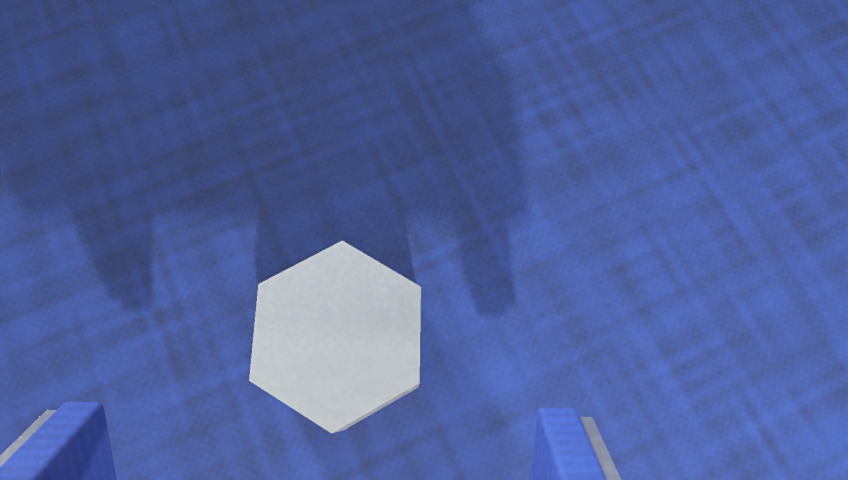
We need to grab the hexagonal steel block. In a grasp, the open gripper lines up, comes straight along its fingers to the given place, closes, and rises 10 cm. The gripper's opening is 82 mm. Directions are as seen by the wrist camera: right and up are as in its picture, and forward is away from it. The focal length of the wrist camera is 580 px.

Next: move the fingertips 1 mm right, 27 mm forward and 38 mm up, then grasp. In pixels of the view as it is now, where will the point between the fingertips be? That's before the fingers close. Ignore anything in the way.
[346, 252]

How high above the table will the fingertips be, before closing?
20 mm

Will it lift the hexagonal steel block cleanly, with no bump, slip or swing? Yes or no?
Yes

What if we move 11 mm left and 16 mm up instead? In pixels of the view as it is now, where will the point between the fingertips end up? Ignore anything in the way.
[266, 364]

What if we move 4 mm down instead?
[323, 467]

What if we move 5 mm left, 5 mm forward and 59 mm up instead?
[305, 150]

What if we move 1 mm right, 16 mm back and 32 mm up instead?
[312, 295]

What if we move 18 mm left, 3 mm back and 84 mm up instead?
[225, 10]
